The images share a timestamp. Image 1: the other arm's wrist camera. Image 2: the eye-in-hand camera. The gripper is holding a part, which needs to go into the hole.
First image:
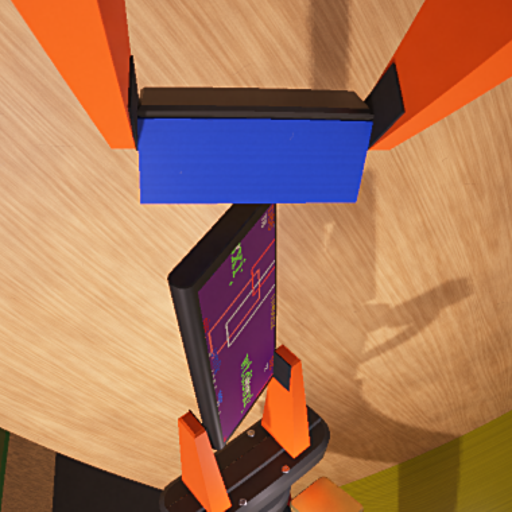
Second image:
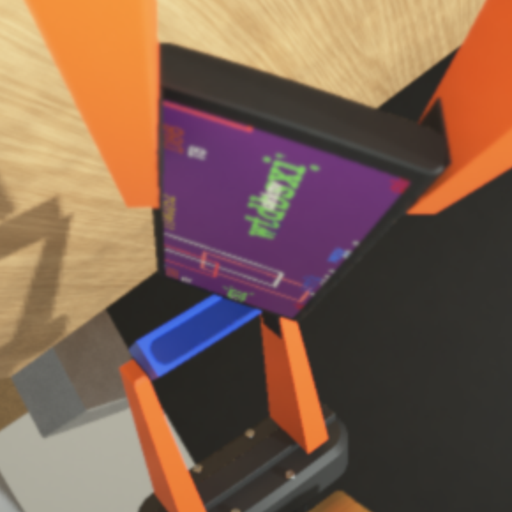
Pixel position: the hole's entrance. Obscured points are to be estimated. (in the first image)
(248, 189)
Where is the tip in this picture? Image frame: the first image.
(226, 226)
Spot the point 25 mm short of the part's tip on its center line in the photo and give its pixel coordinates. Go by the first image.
(231, 279)
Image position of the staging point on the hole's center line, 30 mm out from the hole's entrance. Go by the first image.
(240, 270)
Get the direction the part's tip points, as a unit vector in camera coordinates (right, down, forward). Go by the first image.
[-0.14, -0.79, -0.59]
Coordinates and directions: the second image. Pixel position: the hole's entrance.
(216, 316)
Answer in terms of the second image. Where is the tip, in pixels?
(231, 288)
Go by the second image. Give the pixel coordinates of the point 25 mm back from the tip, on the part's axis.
(239, 268)
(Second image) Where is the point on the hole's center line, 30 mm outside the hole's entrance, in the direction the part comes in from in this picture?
(239, 300)
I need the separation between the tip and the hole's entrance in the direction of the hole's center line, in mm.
17
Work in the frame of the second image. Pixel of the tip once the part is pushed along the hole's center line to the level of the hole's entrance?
(219, 298)
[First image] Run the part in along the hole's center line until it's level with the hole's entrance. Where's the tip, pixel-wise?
(229, 179)
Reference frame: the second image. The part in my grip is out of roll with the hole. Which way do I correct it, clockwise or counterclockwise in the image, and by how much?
Counterclockwise, by 52°.
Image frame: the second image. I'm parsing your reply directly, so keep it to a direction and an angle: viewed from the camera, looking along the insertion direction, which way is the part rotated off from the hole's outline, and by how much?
clockwise 52°
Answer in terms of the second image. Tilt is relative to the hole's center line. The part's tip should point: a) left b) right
a
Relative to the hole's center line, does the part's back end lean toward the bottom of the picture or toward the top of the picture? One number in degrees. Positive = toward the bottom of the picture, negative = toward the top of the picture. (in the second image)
-1
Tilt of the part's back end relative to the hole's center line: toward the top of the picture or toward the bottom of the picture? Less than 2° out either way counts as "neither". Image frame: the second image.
neither
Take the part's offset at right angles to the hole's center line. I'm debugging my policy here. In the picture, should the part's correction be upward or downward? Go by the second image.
Downward
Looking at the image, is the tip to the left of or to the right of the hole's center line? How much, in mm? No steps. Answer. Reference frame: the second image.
1 mm right
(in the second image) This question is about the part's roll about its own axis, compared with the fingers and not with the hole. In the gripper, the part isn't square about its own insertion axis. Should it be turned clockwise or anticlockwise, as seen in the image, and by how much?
anticlockwise, 19°
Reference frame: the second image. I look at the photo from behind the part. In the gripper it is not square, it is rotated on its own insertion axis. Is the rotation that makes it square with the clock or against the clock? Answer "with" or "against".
against
